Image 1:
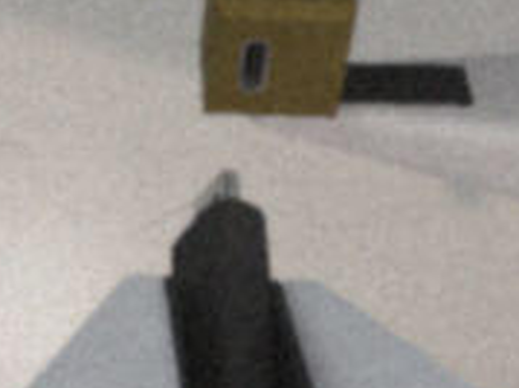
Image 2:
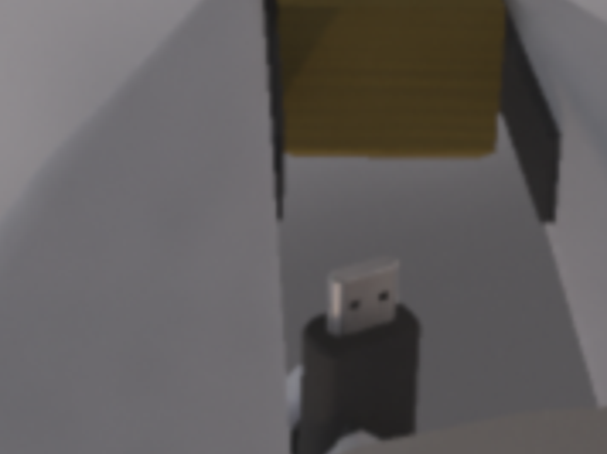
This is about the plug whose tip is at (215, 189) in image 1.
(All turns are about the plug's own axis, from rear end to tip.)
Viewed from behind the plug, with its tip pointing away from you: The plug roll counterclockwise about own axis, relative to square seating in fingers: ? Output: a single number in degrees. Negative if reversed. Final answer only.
-28
